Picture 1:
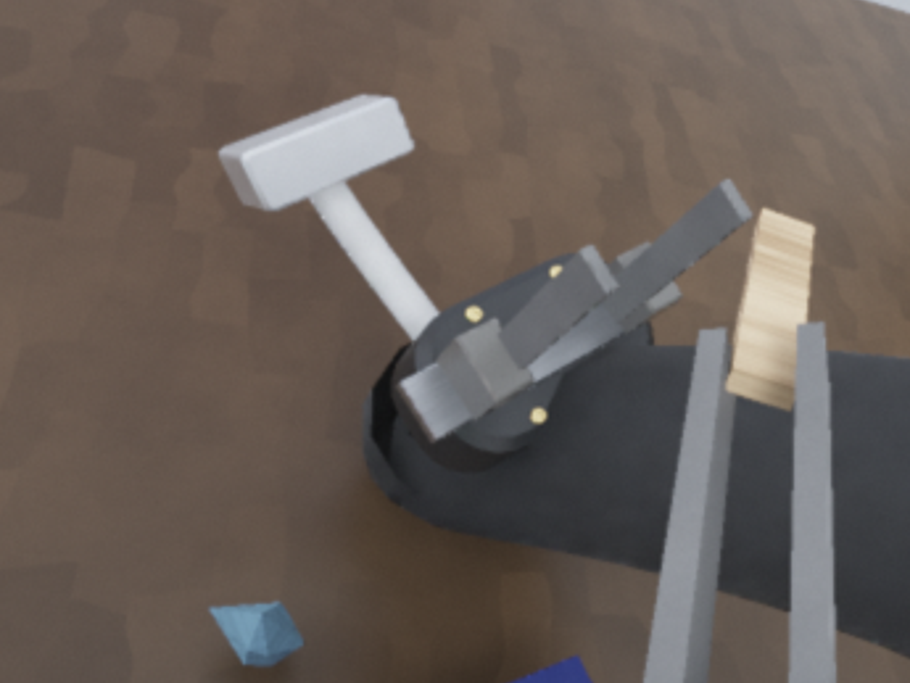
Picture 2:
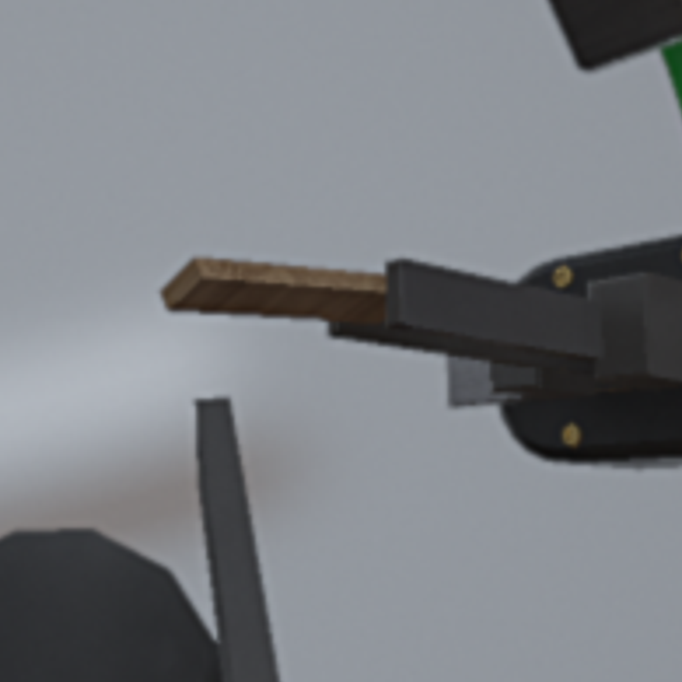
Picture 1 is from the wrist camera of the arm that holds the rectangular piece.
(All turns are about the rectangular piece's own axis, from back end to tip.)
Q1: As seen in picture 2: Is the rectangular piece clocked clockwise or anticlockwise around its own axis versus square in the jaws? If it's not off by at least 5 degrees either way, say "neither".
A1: Anticlockwise
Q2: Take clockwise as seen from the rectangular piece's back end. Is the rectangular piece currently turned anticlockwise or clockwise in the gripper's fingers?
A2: Clockwise
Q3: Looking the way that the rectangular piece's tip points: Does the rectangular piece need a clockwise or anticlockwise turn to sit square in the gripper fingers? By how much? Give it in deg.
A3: 25 degrees anticlockwise
